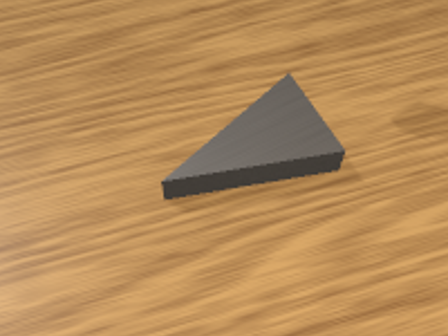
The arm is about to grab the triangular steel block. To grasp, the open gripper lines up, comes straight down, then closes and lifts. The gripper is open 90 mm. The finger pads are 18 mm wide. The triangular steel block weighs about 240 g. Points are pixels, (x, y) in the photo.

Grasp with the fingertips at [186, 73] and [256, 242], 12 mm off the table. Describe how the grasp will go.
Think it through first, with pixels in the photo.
Way in: clear.
The fingers overlap it by 6 mm from their tips.
Width at the pads: 22 mm
Once gripped, the pads press on it about 15° from head-on.
Weight: about 240 g
Center of mass: [265, 143], 21 mm horizontally from the middle of where it's gripped
The pads can hold that.
Answer: It's held firmly, and lifts cleanly.
